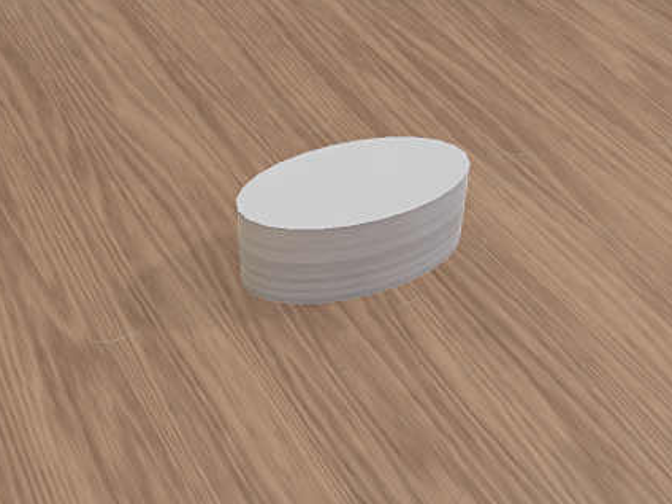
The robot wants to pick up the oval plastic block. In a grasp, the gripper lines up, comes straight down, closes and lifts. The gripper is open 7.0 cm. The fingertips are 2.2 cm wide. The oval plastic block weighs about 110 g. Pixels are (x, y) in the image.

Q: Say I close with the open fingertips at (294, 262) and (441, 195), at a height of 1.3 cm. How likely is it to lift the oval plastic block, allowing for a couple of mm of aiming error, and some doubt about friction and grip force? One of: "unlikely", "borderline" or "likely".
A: unlikely
